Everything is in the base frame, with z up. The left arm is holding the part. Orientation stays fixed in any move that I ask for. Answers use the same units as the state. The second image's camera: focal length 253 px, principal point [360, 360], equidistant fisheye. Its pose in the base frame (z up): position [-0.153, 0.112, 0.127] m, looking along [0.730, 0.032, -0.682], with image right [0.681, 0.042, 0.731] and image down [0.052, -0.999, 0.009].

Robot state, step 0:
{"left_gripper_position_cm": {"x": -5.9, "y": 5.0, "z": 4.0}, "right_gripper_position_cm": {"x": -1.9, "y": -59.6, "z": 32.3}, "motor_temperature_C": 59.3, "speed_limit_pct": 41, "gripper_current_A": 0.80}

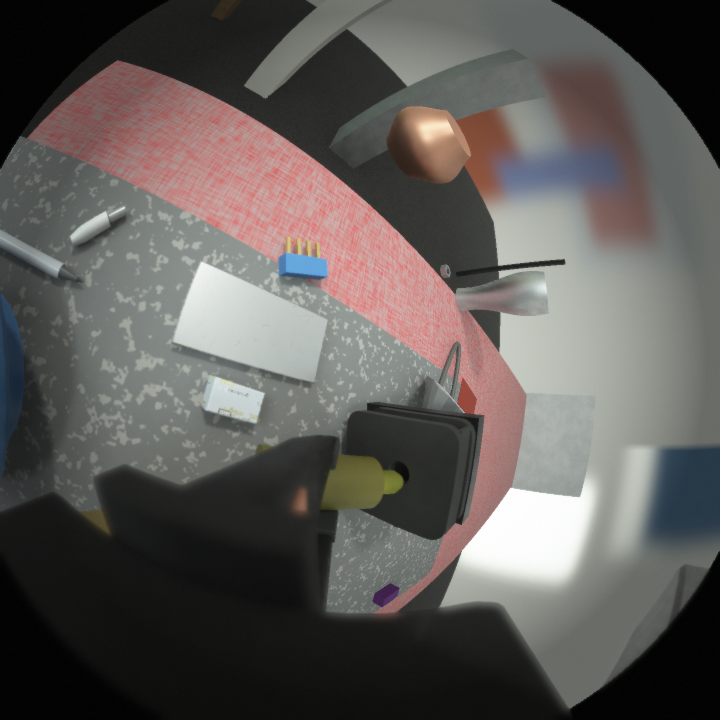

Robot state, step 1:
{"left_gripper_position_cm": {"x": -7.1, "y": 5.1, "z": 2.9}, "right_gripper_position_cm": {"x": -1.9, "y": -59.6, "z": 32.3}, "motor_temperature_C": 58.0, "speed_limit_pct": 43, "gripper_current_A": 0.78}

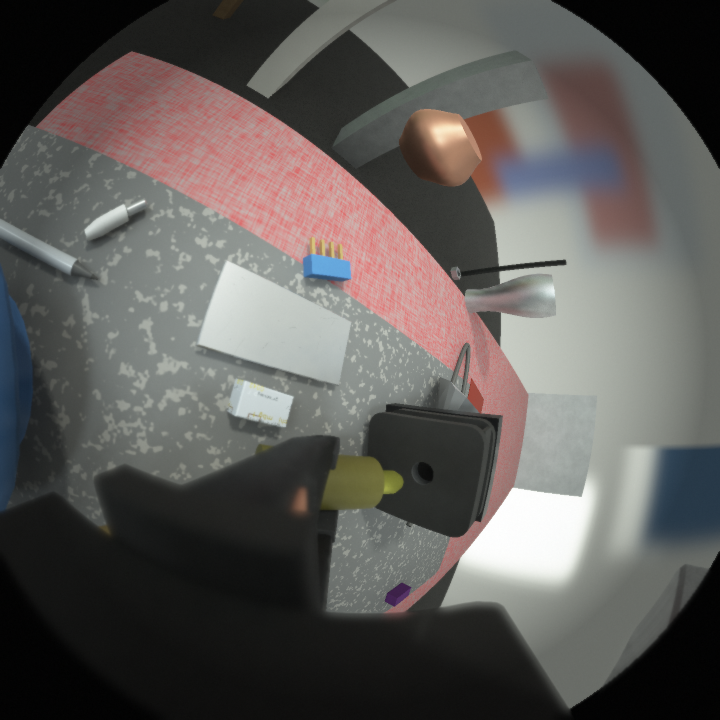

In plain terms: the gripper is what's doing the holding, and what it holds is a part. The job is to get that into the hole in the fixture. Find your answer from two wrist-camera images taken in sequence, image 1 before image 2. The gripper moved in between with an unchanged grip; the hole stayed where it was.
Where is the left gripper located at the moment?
{"x": -7.1, "y": 5.1, "z": 2.9}
